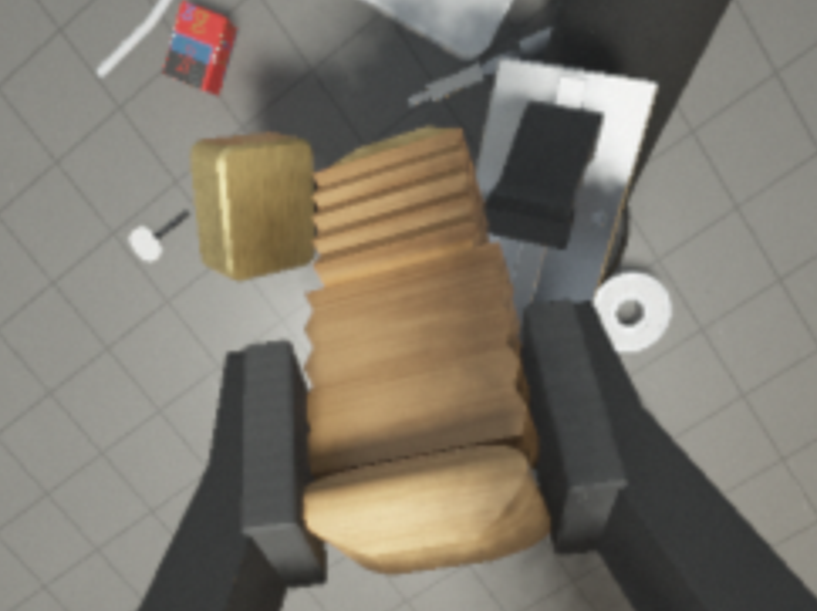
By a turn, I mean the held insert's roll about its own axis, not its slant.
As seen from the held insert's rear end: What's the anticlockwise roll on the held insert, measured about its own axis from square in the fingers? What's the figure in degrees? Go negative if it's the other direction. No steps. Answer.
13
